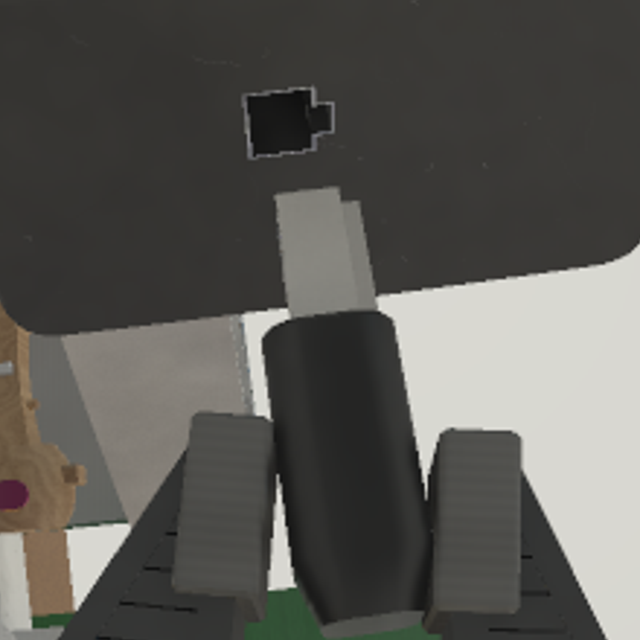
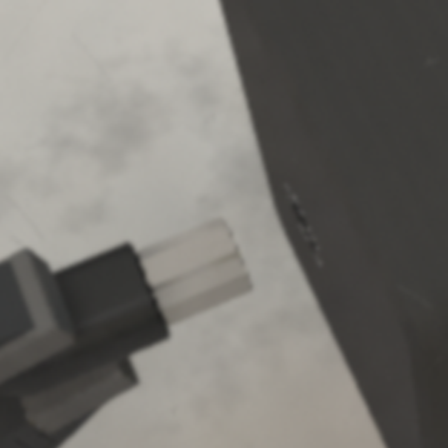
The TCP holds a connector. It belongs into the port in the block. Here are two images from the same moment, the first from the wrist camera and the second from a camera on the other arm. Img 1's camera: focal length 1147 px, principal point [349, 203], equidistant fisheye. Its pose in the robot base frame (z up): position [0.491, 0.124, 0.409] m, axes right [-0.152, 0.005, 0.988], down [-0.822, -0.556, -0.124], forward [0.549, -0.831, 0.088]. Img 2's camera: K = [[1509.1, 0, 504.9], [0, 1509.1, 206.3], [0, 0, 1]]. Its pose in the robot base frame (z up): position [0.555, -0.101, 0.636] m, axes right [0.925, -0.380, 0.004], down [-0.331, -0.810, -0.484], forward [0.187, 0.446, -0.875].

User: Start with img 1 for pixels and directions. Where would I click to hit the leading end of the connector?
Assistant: [307, 216]
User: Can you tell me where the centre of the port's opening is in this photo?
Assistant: [280, 123]
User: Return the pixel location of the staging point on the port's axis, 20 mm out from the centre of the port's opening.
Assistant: [304, 281]
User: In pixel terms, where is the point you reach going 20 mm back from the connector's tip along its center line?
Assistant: [334, 388]
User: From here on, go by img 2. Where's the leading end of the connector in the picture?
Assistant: [238, 253]
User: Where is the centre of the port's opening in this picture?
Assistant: [303, 225]
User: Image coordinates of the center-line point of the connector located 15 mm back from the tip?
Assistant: [151, 289]
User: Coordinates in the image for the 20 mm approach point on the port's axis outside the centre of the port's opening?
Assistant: [190, 271]
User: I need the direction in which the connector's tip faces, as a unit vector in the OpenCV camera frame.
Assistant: [0.90, -0.38, 0.22]
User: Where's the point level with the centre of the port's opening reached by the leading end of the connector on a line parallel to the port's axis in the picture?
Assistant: [305, 225]
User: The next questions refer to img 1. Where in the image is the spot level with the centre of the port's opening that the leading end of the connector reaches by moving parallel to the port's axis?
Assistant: [293, 126]
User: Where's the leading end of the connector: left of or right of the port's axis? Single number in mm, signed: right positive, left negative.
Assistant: 1
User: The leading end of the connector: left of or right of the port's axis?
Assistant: Right
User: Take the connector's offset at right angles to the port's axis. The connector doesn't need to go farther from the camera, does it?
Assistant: No, it doesn't.
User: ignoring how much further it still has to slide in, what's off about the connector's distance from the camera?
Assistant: it's too far
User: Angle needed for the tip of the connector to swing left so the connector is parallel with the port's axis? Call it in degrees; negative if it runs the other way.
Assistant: 0.0
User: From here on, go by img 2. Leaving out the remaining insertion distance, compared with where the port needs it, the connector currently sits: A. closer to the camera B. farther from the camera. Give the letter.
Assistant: A
